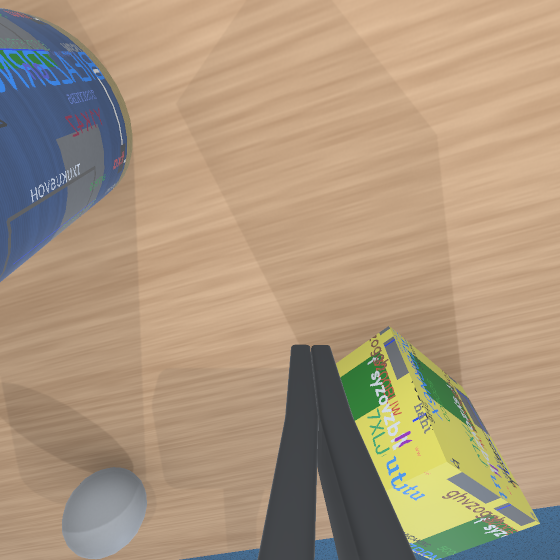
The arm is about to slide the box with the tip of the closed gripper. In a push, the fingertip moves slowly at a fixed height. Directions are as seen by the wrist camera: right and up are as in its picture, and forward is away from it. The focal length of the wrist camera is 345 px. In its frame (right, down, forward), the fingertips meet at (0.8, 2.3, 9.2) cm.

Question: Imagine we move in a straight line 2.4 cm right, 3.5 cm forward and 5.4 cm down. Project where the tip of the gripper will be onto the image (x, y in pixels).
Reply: (367, 489)

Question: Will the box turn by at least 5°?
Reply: Yes.

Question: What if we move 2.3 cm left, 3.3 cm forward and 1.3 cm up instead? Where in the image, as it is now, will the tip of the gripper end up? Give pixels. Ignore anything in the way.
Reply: (238, 308)

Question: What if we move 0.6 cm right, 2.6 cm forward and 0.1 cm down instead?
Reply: (320, 351)
